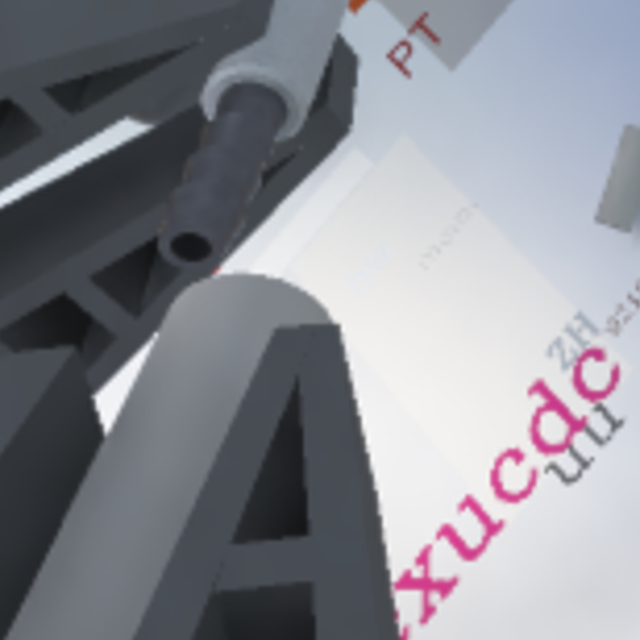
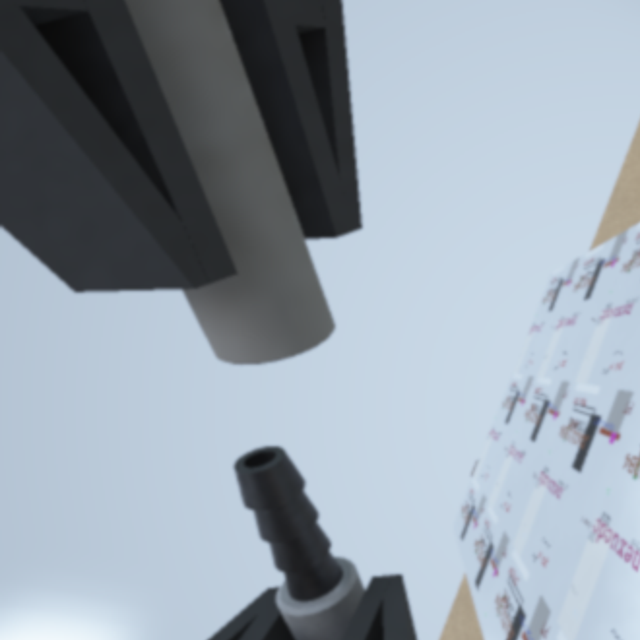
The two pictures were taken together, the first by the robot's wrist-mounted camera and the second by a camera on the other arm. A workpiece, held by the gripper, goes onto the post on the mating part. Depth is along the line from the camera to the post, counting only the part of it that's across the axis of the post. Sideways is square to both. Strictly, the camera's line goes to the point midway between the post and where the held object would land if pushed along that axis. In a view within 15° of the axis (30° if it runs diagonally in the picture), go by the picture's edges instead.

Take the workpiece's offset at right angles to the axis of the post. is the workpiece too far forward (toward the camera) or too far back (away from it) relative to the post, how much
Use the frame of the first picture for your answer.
too far forward, 4.5 mm
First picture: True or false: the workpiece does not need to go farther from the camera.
False
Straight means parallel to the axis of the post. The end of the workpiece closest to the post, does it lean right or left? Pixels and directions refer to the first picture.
It leans right.
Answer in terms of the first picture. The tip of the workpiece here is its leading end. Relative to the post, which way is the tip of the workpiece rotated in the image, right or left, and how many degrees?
Right, 2 degrees
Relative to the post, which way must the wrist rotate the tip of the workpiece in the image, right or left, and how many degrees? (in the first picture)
Left, 2 degrees
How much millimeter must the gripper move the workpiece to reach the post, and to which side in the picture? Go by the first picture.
7.0 mm to the left
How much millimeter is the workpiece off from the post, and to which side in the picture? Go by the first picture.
7.0 mm to the right
